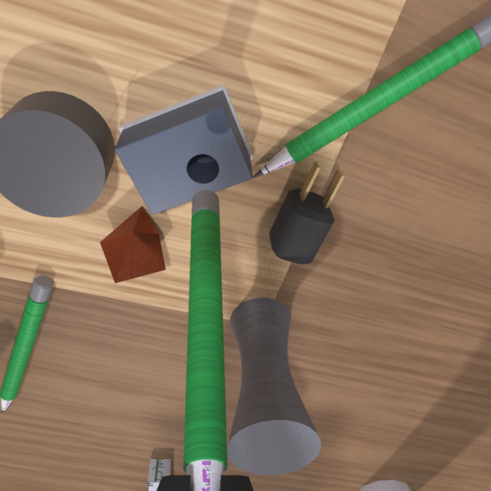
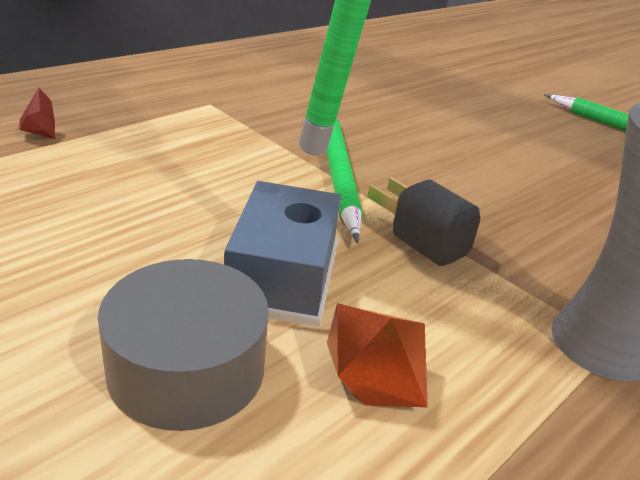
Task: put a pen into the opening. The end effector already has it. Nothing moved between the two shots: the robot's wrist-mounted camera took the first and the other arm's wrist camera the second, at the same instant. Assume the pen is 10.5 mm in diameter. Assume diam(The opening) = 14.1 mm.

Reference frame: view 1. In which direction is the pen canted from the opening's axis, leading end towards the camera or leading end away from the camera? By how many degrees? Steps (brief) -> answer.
Leading end at (205, 199)
50 mm back along its center line: (205, 297)
If it were straight, that would be at (202, 279)
The difference has a component of 18.9 px away from the camera
At about 2.49 px/mm, that's 18.9 / 2.49 = 7.6 mm
Its rear end leans asin(7.6 / 50) = 9° that way, so its leading end points towards the camera
=> 9° towards
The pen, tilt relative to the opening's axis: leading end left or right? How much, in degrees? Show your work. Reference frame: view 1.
Leading end at (205, 199)
50 mm back along its center line: (205, 297)
If it were straight, that would be at (202, 279)
The difference has a component of 4.0 px right
At about 3.23 px/mm, that's 4.0 / 3.23 = 1.2 mm
Its rear end leans asin(1.2 / 50) = 1° that way, so its leading end points left
=> 1° left
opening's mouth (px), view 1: (202, 169)
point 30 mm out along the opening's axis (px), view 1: (201, 203)
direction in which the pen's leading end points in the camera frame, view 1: [-0.06, -0.69, 0.72]
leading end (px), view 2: (312, 148)
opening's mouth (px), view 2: (302, 212)
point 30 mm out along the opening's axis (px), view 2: (310, 141)
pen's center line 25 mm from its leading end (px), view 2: (329, 85)
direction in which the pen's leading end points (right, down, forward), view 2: [-0.24, 0.76, 0.61]
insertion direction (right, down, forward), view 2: [-0.10, 0.81, 0.57]
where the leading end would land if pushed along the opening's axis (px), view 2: (305, 211)
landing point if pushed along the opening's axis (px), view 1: (206, 169)
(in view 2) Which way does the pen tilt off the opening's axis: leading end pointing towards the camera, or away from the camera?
away
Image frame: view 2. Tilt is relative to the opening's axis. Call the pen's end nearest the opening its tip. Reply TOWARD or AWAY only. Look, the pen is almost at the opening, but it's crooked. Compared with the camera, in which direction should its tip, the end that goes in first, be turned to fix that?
TOWARD
